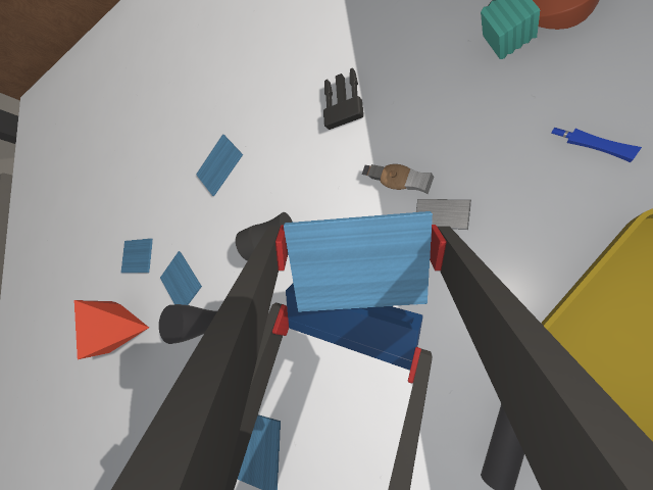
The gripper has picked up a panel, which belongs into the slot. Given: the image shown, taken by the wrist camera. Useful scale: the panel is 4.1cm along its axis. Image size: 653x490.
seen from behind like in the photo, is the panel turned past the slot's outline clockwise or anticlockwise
anticlockwise
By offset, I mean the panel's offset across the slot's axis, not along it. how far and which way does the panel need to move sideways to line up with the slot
5.1 mm left
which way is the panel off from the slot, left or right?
right
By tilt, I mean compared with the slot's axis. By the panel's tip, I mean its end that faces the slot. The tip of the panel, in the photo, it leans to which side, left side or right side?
right
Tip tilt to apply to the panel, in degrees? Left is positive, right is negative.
+5°
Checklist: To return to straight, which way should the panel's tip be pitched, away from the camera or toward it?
The tip should be pitched 2° away from the camera.
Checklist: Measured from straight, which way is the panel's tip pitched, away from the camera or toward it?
The tip is pitched 2° toward the camera.
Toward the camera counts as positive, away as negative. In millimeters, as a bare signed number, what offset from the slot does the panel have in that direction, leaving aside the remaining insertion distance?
5.2
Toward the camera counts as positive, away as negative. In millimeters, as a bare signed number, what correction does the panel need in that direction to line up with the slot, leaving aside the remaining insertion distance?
-5.2
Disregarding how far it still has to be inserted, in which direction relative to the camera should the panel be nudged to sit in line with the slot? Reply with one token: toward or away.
away
